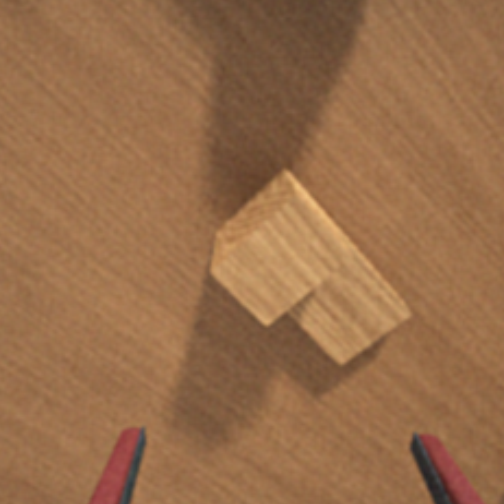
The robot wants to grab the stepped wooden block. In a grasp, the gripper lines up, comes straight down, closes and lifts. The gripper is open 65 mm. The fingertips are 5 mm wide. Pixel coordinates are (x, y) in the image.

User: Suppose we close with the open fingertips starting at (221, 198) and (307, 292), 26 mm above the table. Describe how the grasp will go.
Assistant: It's held firmly, and lifts cleanly.
